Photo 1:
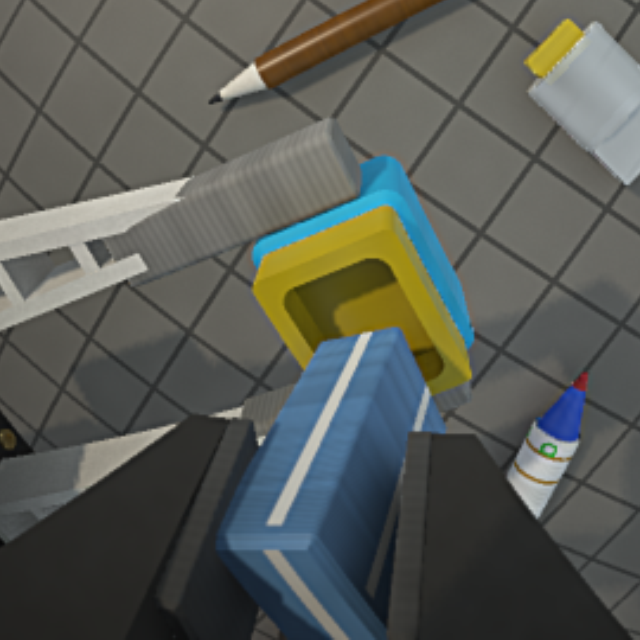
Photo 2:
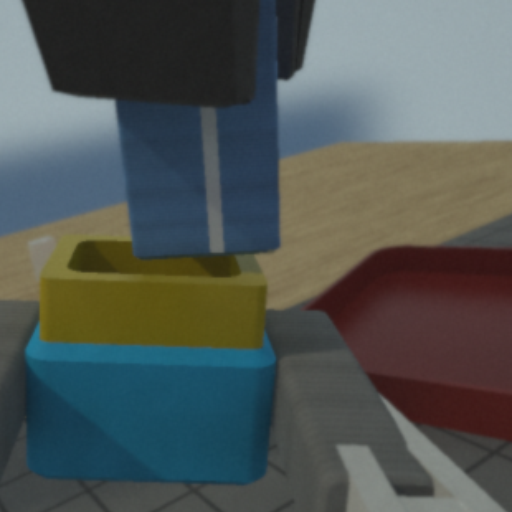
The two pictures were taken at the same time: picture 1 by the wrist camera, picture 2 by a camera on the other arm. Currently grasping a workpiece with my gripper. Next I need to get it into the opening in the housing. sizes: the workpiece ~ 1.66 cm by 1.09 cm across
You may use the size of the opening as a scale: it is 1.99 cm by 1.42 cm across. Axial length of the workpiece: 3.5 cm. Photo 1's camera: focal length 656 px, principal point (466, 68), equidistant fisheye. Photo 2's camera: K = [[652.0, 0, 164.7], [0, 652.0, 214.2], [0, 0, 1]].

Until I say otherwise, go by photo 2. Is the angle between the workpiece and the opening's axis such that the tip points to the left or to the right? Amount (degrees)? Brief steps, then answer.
Tip at (206, 239)
10 mm back along its center line: (201, 160)
If it were straight, that would be at (211, 156)
The difference has a component of 10.5 px to the left
At about 8.7 px/mm, that's 10.5 / 8.7 = 1.2 mm
Its back end leans asin(1.2 / 10) = 7° that way, so its tip points to the right
So: Right, 7°
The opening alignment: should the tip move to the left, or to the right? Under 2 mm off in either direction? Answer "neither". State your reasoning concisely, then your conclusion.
Tip at (206, 239), opening at (154, 257)
Gap along the axis ≈ 2.6 mm
Pushed straight in, it lands at (205, 259)
Its miss has a component of 50.7 px to the right
Scale that way ≈ 8.27 px/mm
Offset = 50.7 / 8.27 = 6.1 mm
So: Left
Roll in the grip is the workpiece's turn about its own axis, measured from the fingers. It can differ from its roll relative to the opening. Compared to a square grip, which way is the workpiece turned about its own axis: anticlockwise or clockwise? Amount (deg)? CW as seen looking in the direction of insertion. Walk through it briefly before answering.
Across its tip, its midline runs from (144, 242) to (269, 235)
Square in the fingers, that would run from (149, 233) to (267, 245)
So it's rolled about 19° anticlockwise
So: Anticlockwise, 19°
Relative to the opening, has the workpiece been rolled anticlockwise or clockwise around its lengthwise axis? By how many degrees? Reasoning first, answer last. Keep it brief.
Across its tip, its midline runs from (144, 242) to (269, 235)
Matched to the opening, that would run from (144, 244) to (268, 233)
So it's rolled about 4° clockwise
So: Clockwise, 4°
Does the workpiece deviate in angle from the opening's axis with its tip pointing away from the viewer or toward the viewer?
Away
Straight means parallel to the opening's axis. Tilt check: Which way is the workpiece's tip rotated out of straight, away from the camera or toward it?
The tip is rotated 12° away from the camera.
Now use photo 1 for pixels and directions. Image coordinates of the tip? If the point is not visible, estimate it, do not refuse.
(385, 384)
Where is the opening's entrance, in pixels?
(365, 336)
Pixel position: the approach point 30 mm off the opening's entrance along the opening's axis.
(366, 521)
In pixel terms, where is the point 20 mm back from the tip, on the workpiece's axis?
(343, 494)
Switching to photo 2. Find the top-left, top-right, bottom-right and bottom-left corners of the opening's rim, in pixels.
(79, 239), (230, 244), (243, 278), (63, 271)
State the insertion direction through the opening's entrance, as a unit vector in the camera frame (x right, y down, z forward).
[-0.04, 0.98, 0.21]
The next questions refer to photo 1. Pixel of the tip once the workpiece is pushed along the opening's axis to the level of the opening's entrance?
(384, 372)
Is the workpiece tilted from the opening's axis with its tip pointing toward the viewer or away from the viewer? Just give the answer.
Away
